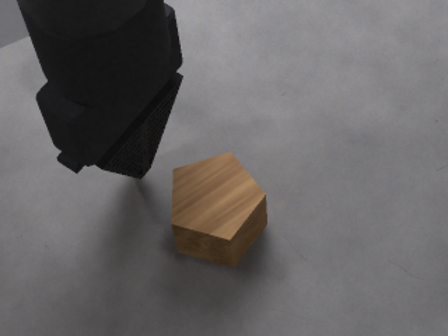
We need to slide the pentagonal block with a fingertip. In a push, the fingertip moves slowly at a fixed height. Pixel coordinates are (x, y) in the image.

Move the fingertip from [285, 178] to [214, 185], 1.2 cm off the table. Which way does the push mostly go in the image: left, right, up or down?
left

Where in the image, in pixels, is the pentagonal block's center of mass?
[216, 210]

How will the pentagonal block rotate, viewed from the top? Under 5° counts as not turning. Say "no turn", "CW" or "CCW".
CCW
